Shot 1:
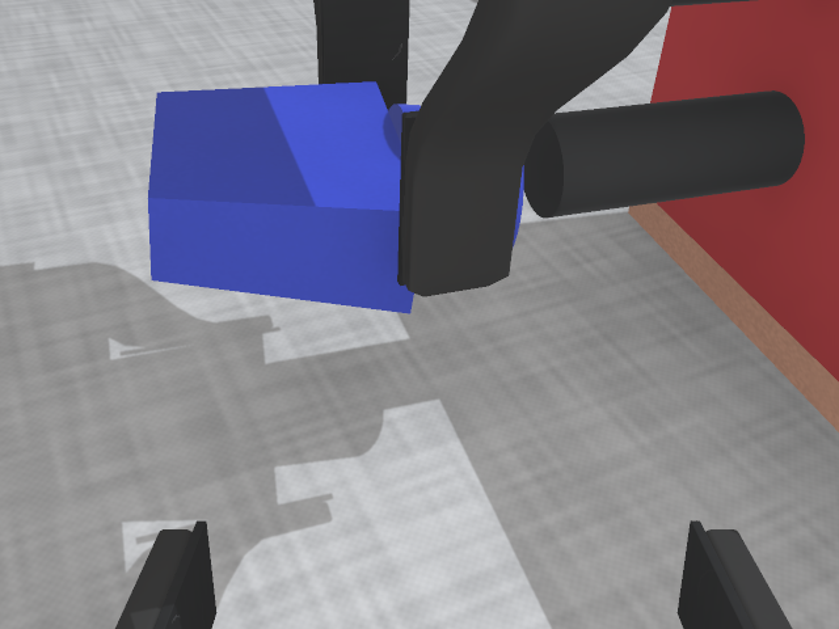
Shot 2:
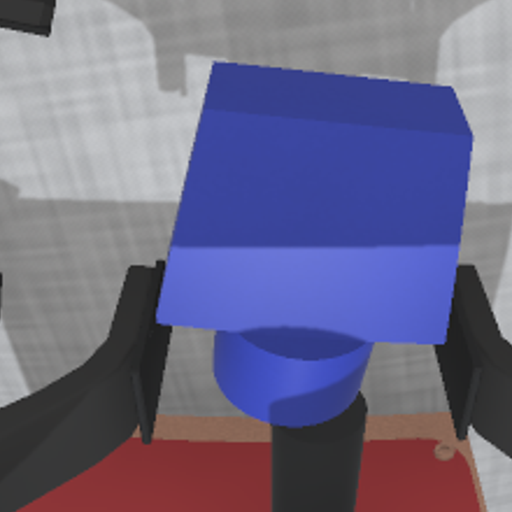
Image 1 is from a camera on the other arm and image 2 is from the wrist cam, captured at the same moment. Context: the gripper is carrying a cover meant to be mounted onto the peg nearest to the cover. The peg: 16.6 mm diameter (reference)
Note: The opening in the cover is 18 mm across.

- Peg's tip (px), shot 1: [540, 167]
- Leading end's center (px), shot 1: [495, 191]
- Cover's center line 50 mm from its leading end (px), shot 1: [158, 179]
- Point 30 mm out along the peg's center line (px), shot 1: [361, 189]
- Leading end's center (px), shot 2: [287, 367]
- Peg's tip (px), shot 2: [318, 407]
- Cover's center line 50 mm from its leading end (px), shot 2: [338, 100]
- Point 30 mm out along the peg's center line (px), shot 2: [325, 270]
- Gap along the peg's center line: 10.0 mm
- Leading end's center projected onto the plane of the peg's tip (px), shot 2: [287, 407]
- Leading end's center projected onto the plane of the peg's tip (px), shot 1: [554, 183]
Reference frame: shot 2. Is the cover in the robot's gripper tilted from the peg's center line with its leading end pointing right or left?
Left
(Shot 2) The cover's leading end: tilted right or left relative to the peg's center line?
Left
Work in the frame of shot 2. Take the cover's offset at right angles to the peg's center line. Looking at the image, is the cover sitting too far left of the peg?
Yes
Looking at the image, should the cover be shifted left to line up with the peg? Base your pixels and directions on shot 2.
No
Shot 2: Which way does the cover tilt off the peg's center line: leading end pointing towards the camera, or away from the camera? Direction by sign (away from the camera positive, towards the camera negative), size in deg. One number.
6
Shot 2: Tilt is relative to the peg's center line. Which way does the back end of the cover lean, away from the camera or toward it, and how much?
Toward the camera, 6 degrees.
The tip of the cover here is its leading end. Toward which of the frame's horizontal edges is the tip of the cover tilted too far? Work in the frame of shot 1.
Toward the bottom edge
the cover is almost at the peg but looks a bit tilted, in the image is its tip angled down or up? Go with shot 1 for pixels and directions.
its tip is angled down.
